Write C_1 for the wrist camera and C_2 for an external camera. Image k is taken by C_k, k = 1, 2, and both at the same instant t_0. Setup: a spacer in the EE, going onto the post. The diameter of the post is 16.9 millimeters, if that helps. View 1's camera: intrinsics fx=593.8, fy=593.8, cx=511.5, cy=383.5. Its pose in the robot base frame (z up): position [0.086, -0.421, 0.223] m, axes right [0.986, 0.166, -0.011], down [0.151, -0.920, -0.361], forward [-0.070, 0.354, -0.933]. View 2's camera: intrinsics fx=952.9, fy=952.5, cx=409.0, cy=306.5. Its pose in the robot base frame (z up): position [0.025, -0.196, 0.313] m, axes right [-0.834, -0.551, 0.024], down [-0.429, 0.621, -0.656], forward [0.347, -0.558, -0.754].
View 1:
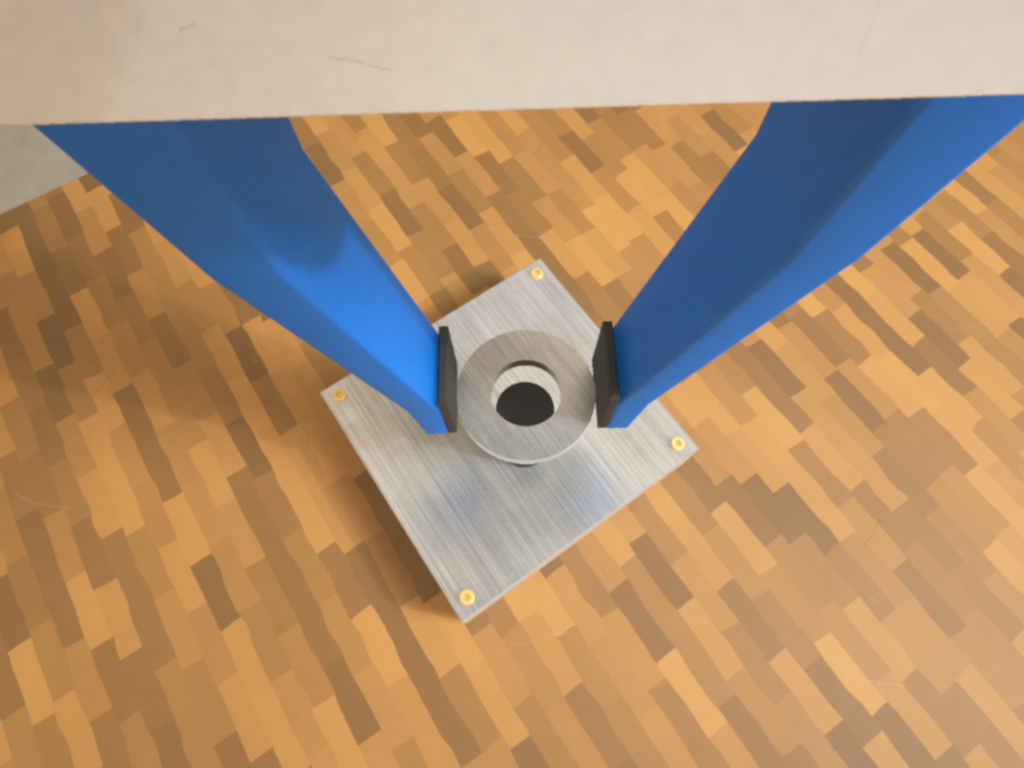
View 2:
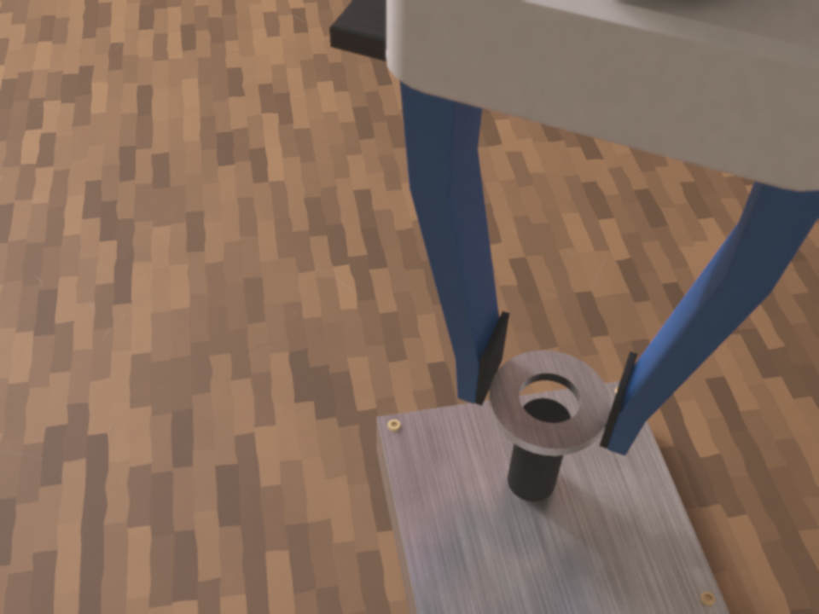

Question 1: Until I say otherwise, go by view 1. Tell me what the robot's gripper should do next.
It's lined up and straight, so slide it straight on.
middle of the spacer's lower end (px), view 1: (525, 397)
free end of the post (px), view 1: (525, 408)
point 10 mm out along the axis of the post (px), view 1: (525, 397)
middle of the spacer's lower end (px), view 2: (548, 405)
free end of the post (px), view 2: (545, 419)
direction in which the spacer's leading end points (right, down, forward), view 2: [-0.02, 0.66, 0.75]
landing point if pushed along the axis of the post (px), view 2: (544, 420)
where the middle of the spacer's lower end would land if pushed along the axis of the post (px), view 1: (525, 407)
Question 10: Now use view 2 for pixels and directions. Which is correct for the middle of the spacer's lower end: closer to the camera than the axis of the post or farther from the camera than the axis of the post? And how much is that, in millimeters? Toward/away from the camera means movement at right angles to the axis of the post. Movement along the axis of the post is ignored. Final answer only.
0 mm
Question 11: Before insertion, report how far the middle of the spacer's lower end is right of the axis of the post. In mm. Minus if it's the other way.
0
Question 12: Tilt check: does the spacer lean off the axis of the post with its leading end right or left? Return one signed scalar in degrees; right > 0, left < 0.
0
